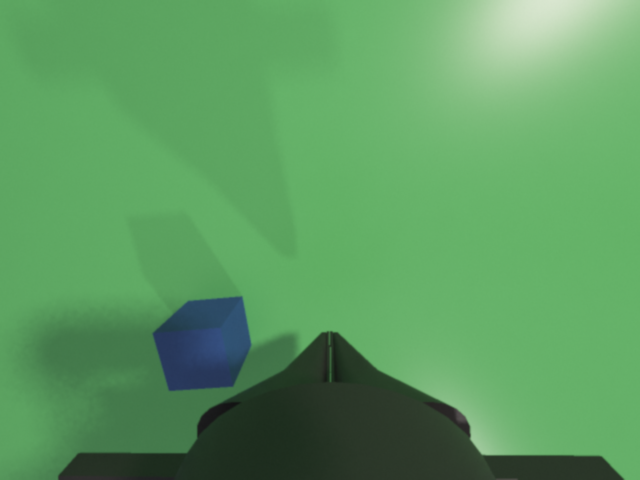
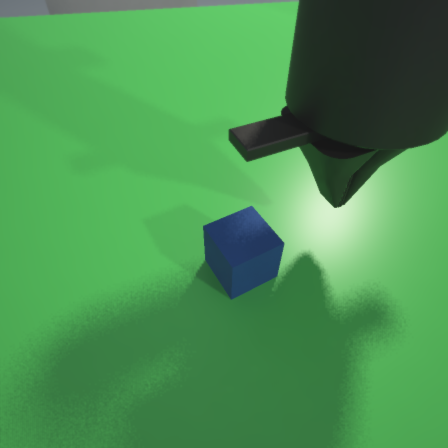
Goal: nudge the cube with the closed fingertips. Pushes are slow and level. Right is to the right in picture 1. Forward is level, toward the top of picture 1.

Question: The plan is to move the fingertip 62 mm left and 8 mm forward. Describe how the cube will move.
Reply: It slides, and turns counterclockwise by about 40° (seen from above).
